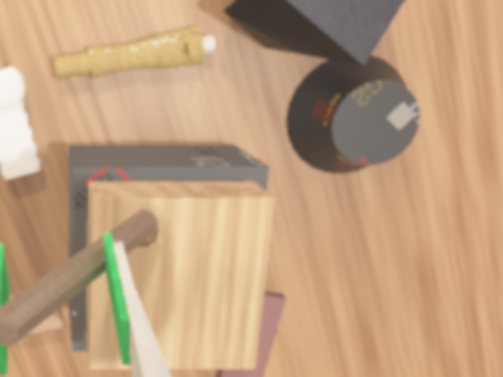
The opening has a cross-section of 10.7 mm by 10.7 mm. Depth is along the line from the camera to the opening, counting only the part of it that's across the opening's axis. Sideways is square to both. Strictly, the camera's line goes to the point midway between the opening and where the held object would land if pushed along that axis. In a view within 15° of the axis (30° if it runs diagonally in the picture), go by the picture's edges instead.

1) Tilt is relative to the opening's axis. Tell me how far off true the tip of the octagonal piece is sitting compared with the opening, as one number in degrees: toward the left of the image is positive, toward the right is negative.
-31°
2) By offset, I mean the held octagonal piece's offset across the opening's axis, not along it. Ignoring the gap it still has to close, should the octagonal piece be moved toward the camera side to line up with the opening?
No
